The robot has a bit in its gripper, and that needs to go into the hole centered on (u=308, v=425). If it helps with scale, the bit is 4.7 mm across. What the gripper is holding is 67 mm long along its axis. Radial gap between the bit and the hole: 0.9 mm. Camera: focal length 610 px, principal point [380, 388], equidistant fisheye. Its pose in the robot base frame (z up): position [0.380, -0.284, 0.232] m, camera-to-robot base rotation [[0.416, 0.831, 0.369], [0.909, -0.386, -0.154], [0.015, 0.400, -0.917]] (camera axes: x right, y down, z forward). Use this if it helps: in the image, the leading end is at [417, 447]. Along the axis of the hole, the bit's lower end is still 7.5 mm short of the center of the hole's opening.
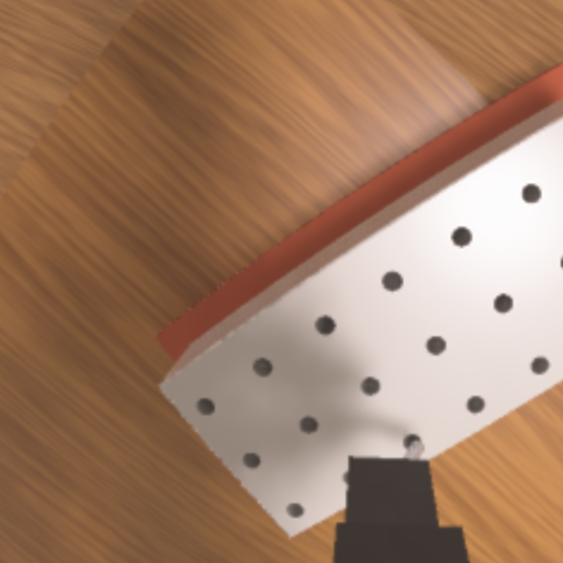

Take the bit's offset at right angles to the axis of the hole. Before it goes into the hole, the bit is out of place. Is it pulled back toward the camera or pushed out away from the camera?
Pushed out
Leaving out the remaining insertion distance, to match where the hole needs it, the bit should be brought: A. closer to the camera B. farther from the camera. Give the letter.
A
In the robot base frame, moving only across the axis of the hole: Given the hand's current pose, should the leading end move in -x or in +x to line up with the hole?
-x
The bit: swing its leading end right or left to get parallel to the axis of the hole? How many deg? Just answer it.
14 degrees left
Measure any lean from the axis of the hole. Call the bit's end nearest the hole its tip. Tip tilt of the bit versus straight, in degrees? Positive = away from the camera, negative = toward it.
+10°
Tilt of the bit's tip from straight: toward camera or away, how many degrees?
Away, 10°
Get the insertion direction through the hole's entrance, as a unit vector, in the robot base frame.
[0.00, 0.00, -1.00]
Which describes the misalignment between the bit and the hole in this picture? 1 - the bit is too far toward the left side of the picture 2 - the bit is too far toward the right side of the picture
2
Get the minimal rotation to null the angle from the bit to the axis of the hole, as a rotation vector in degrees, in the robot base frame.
[-8, 15, 0]
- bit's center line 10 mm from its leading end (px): [412, 457]
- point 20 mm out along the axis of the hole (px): [302, 455]
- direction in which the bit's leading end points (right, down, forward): [0.23, -0.22, 0.95]
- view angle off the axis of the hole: 28 degrees
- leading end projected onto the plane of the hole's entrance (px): [416, 436]
